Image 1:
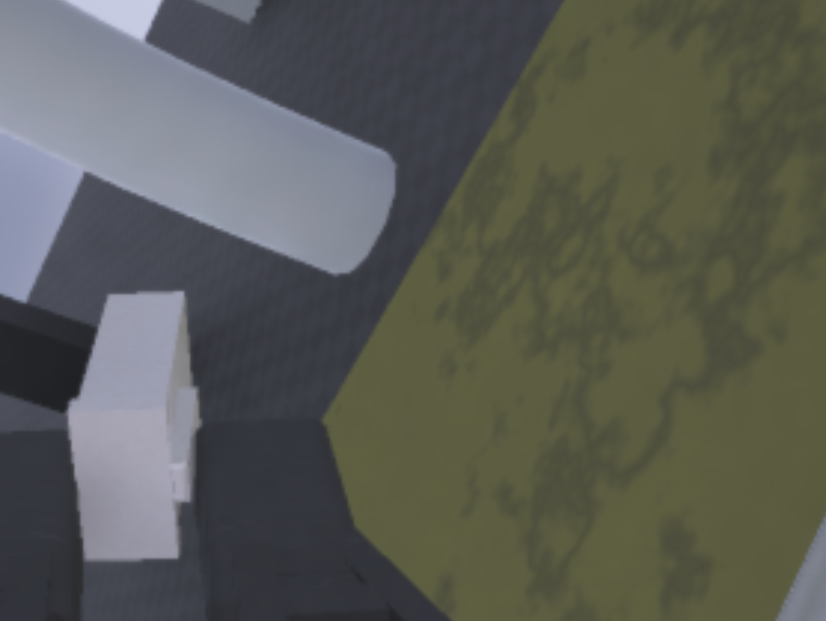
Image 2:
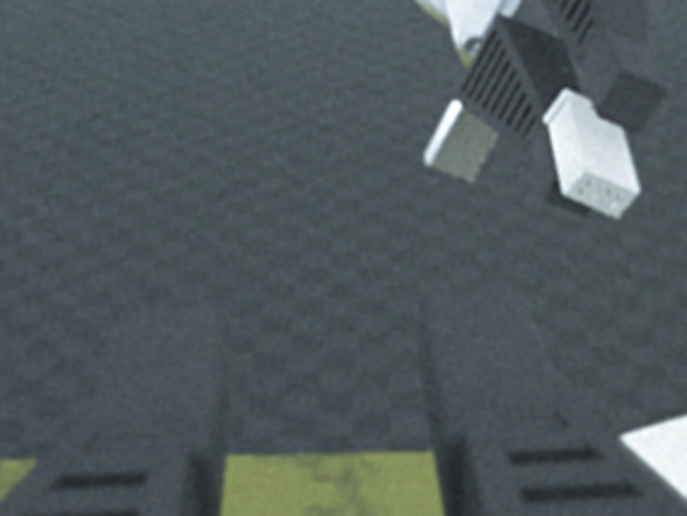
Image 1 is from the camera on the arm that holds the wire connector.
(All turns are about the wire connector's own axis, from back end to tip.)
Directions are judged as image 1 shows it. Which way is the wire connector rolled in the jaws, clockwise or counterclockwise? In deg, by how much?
Counterclockwise, 3°
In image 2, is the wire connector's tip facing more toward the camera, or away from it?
Toward
